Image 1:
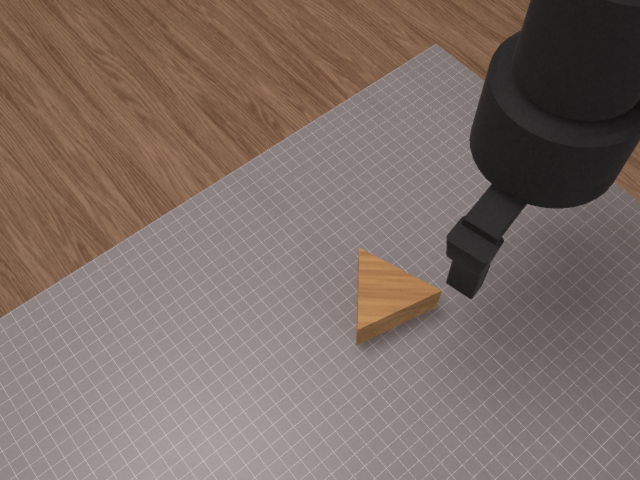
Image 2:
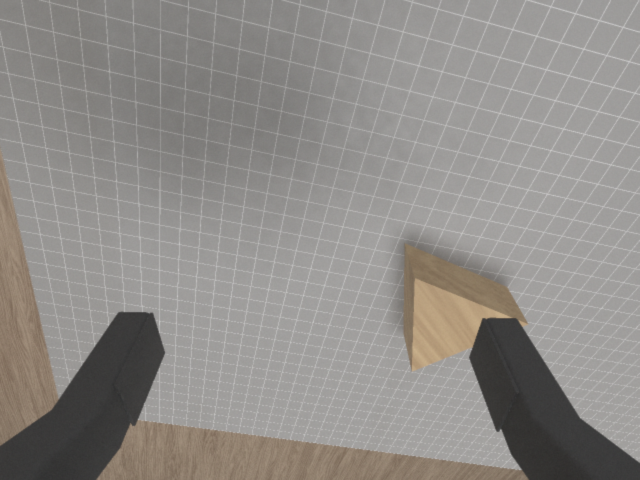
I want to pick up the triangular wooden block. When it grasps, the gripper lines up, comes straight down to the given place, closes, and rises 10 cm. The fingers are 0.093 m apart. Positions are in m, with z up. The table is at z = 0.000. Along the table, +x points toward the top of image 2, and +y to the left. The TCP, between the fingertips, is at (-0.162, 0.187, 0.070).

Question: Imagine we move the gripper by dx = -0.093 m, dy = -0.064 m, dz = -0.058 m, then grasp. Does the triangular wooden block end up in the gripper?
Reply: No.

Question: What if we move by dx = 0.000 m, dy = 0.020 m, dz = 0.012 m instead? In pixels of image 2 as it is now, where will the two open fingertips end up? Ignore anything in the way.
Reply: (68, 364) and (413, 370)

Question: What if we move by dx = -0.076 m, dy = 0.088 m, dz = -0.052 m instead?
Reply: (54, 359) and (237, 362)

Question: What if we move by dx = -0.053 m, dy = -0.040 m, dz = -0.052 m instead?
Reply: (305, 327) and (500, 330)
